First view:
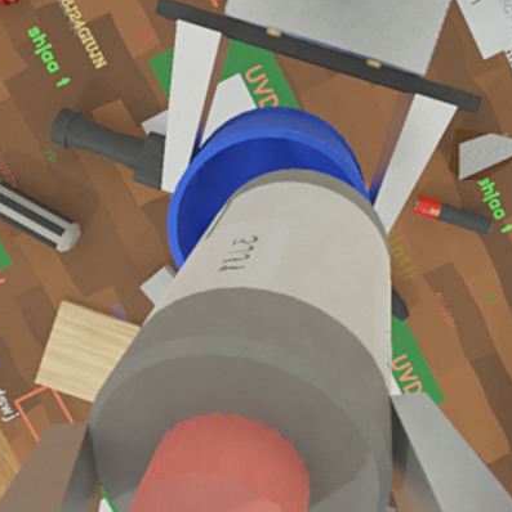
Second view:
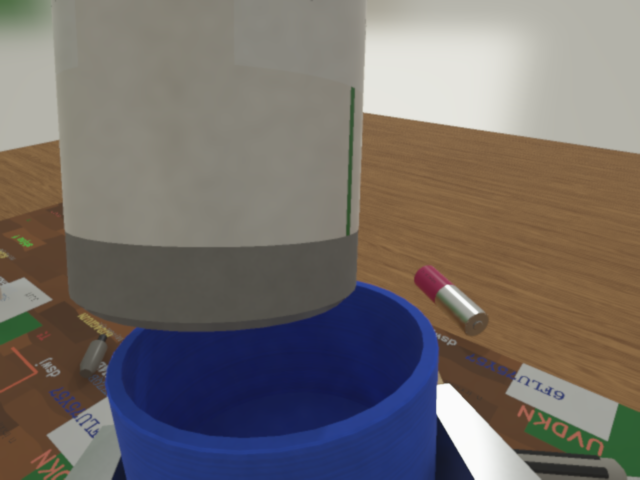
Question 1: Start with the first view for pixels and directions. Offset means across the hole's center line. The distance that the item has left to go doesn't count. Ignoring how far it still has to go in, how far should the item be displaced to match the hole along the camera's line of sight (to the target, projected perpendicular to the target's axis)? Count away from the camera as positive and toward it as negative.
-2 mm
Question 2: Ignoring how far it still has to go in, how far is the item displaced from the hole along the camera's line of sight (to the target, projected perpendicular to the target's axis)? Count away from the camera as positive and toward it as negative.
+2 mm
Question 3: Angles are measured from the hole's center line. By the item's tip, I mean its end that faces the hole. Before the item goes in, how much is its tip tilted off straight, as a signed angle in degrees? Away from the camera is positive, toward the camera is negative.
-7.0°
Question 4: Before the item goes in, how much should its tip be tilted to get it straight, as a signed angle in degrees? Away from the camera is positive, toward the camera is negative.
+7.0°
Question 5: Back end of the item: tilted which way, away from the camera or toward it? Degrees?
Away from the camera, 7.0°
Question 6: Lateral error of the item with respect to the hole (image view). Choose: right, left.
Right
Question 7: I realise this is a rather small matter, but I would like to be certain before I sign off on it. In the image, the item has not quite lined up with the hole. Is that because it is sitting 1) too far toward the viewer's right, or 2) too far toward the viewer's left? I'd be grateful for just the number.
1
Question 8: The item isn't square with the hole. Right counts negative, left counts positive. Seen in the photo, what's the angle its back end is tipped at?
7.4°
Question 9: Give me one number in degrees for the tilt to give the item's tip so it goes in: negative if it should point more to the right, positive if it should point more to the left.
+7.4°
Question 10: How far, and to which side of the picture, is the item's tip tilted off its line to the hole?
7.4° to the right
